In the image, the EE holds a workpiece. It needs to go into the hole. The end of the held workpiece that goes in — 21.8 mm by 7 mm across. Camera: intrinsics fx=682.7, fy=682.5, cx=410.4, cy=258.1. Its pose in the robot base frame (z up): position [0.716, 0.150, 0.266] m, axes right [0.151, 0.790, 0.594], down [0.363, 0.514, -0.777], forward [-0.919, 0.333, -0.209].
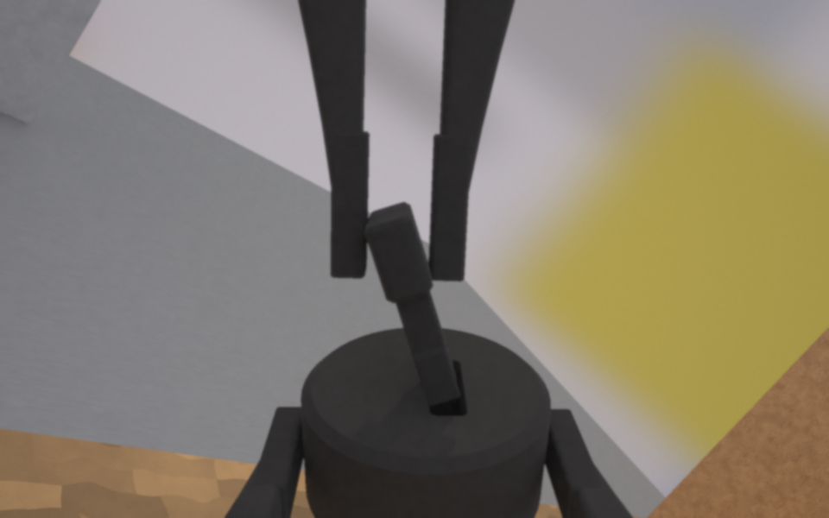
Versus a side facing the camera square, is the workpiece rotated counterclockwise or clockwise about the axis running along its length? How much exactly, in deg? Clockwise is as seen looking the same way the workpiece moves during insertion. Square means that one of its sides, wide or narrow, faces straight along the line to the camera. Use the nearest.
Clockwise, 3 degrees

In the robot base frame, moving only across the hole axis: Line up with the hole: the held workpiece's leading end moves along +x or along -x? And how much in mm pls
-x, 4 mm

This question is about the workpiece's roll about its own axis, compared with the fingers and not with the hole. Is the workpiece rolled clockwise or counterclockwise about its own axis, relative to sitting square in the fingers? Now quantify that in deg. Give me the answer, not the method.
0 degrees

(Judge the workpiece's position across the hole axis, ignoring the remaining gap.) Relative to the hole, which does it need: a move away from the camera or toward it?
away

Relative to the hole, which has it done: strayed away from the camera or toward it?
toward

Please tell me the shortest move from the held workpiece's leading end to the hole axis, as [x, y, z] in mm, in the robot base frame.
[-4.5, 1.6, 1.3]

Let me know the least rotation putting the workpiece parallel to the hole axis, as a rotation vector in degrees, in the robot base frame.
[-16, 10, 8]

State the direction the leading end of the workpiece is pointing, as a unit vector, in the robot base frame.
[0.20, 0.78, -0.59]

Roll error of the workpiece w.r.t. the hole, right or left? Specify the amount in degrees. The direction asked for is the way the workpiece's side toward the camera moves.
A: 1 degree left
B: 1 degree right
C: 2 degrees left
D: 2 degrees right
D

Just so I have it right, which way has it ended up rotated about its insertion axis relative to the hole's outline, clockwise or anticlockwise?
Anticlockwise

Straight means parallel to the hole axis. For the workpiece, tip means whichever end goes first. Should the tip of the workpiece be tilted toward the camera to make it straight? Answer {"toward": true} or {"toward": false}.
{"toward": false}

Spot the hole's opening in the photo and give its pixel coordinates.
(445, 386)

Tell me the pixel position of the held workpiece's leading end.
(441, 383)

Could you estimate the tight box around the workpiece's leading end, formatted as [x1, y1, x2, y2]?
[424, 363, 460, 406]

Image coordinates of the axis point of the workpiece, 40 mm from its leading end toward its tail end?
(388, 215)

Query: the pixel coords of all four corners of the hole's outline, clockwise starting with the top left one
(426, 359), (460, 360), (468, 416), (429, 415)

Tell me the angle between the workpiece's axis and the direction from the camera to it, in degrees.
68 degrees

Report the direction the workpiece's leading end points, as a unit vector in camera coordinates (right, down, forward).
[0.29, 0.93, 0.20]

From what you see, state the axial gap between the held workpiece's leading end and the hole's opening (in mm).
4 mm

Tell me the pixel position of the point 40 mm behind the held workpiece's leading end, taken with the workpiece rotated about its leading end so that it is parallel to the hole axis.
(448, 215)

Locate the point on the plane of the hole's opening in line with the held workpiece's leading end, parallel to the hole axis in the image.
(440, 397)
